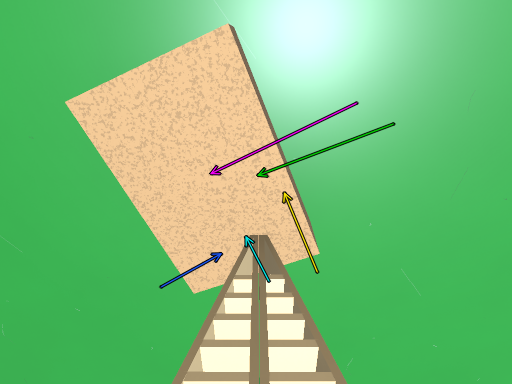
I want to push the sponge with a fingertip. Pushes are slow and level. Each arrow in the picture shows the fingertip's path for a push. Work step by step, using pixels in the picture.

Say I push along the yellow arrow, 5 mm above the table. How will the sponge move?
Center of mass: (212, 173)
Path: (317, 272) to (284, 193)
Looking along the push, its line passes 26 mm right of the center of mass.
Pushing on the right turns it counterclockwise.
Answer: It slides, and turns counterclockwise by about 15° (seen from above).
